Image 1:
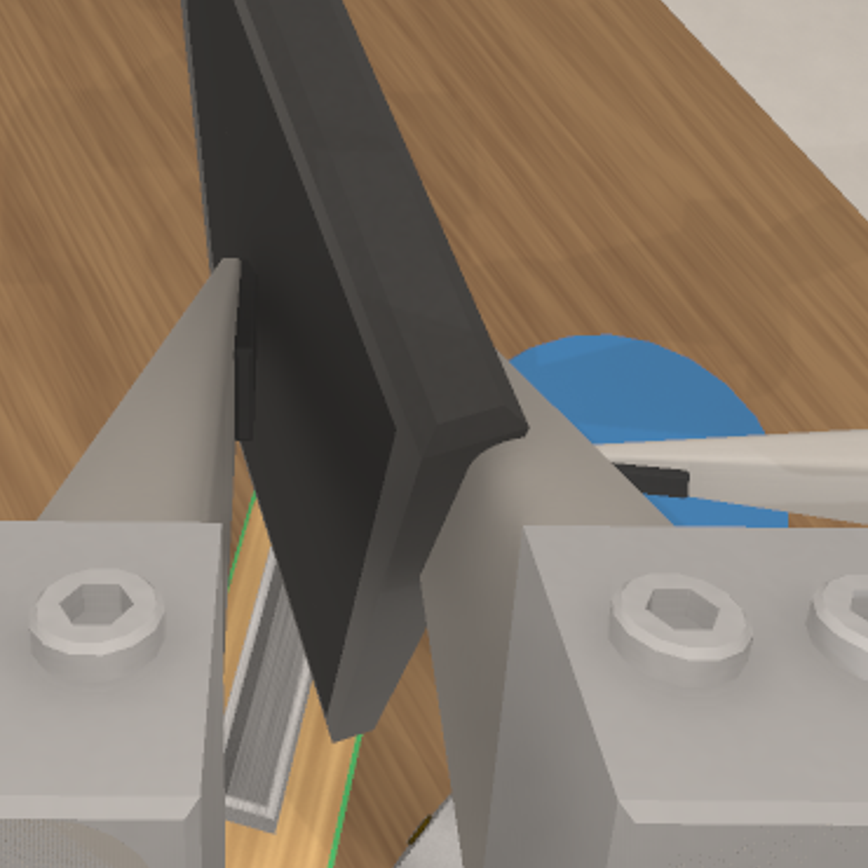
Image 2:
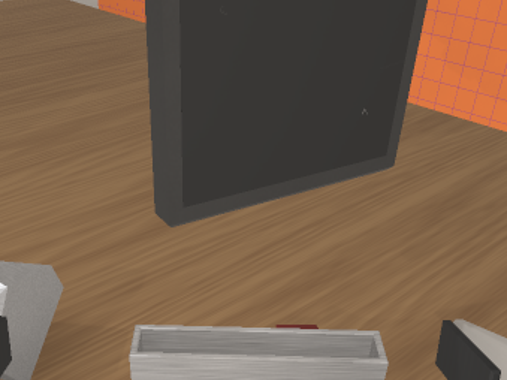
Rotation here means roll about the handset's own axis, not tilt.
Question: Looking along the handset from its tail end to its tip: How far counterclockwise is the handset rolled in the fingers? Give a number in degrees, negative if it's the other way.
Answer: +17
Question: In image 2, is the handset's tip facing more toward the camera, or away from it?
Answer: Away
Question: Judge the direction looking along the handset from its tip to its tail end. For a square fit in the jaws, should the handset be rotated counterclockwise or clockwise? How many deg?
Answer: 17° counterclockwise
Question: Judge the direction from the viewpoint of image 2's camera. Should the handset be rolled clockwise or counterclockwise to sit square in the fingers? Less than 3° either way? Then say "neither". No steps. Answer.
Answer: Clockwise
